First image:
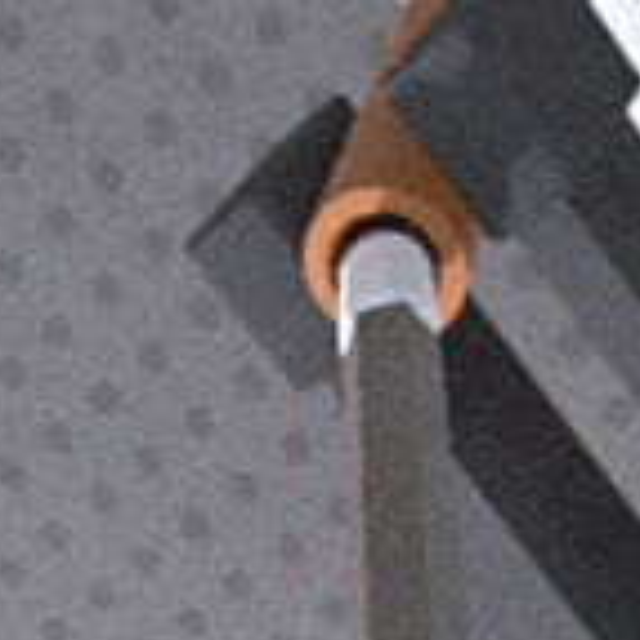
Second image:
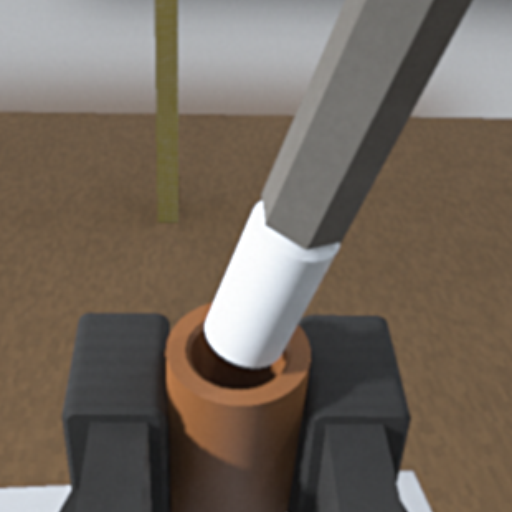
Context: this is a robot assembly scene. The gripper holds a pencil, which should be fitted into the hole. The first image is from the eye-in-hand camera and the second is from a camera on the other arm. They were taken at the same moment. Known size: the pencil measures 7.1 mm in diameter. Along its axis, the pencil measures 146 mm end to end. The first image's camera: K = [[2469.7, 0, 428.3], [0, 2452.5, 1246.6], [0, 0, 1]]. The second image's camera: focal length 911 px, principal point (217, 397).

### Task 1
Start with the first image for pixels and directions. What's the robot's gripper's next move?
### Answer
Tilt the pencil's back end 8° left and 13° farther from the camera, pivoting on its leading end. Then guide it straight in.
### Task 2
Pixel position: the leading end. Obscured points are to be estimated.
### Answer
(386, 275)
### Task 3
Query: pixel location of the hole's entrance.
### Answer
(385, 268)
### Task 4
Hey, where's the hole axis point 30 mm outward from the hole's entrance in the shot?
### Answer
(303, 486)
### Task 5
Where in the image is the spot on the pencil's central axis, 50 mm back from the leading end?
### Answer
(404, 561)
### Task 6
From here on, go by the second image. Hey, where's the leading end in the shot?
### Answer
(241, 342)
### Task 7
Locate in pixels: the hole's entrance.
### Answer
(238, 350)
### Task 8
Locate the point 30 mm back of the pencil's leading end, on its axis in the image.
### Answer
(390, 35)
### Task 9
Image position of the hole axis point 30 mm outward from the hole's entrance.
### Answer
(258, 26)
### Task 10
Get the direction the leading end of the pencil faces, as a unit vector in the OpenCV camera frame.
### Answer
[-0.29, 0.60, 0.74]
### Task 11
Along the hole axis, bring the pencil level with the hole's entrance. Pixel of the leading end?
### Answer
(240, 351)
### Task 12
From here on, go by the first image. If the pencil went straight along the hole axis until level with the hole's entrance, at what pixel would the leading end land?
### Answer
(388, 268)
